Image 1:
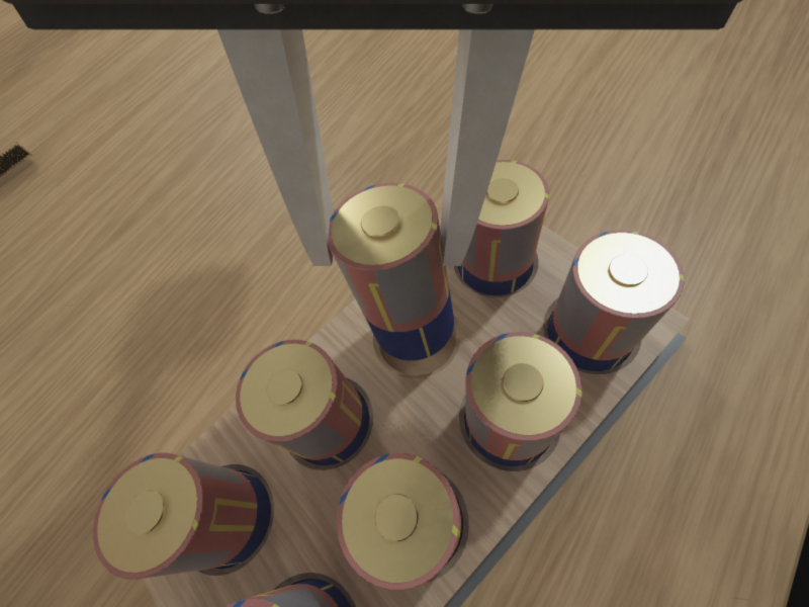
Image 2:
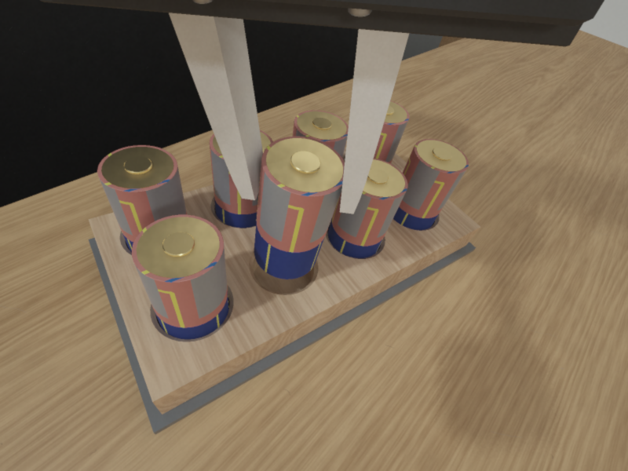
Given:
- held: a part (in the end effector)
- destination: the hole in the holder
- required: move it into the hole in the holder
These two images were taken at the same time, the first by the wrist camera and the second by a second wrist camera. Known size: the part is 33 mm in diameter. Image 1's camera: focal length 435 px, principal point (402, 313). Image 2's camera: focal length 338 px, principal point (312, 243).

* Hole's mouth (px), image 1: (416, 335)
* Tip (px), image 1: (413, 323)
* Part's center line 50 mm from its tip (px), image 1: (388, 247)
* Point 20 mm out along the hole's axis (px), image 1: (411, 315)
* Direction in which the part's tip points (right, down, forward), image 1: [0.18, 0.50, 0.85]
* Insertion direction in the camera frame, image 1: [0.13, 0.44, 0.89]
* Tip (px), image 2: (285, 252)
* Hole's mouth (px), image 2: (284, 264)
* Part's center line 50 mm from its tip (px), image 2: (300, 184)
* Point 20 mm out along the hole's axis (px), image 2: (287, 241)
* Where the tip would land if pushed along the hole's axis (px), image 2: (283, 265)
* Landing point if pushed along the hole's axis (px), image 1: (416, 335)
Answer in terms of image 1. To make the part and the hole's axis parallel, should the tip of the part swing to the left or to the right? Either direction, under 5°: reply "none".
none
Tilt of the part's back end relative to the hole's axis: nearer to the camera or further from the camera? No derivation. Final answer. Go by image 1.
Further
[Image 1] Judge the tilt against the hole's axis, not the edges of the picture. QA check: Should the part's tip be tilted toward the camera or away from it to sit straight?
The tip should be tilted 4° away from the camera.
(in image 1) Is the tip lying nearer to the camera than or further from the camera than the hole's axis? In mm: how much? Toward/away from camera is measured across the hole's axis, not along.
Further, 0.1 mm
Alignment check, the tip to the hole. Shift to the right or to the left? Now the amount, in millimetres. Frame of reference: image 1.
Left, 0.2 mm
